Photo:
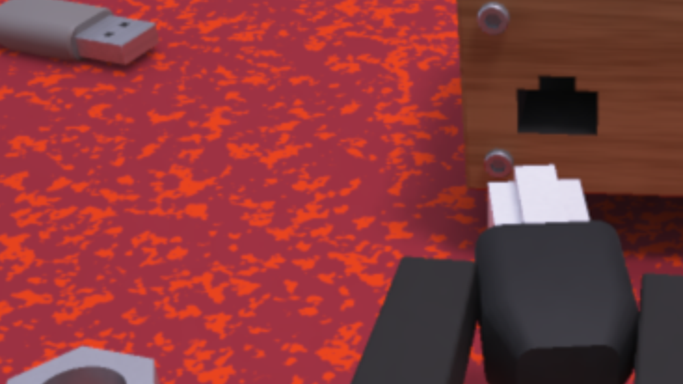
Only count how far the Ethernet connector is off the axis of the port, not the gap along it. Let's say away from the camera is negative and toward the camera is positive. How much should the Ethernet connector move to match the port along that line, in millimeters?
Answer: -4.5 mm

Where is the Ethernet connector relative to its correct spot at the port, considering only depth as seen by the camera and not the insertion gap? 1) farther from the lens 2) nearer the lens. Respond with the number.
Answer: 2

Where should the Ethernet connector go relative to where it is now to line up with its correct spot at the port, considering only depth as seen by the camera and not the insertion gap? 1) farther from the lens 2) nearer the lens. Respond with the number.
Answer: 1

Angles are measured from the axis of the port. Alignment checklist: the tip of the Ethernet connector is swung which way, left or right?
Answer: left

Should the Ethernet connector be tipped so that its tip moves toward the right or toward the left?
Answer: Its tip should move toward the right.

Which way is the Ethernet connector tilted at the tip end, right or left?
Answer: Left

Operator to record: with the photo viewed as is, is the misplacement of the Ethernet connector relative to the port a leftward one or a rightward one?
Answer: Leftward

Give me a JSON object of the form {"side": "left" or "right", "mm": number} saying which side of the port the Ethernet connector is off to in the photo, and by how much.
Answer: {"side": "left", "mm": 1.0}

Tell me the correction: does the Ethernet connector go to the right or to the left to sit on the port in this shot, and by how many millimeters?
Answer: To the right, 1.0 millimeters
